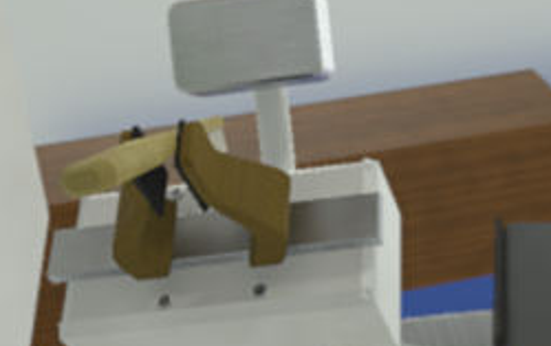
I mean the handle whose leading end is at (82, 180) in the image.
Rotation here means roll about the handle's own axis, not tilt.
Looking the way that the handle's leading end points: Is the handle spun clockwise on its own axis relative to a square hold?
Yes

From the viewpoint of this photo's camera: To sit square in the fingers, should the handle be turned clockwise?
Yes

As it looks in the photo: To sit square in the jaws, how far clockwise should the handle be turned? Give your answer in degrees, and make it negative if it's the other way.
+5
